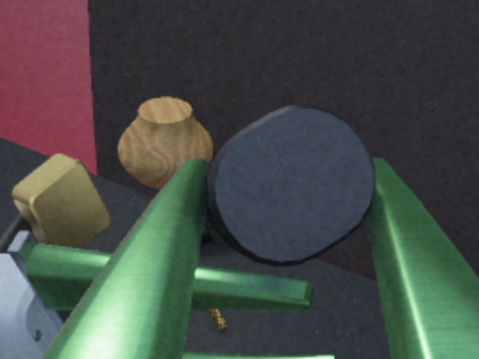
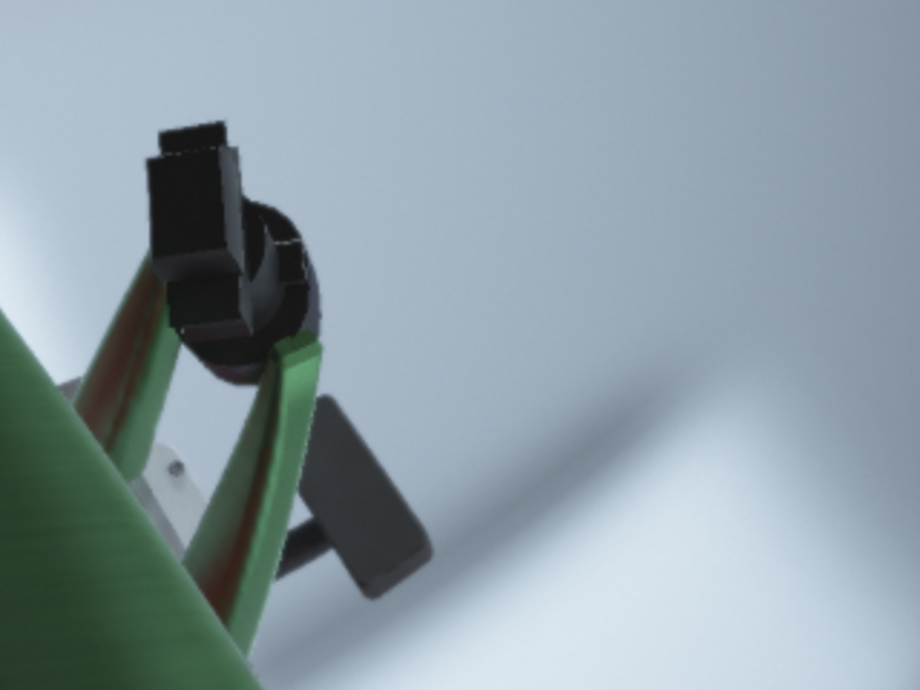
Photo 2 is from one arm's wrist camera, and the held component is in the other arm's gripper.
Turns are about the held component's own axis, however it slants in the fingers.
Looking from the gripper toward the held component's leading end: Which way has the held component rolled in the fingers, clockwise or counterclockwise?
counterclockwise
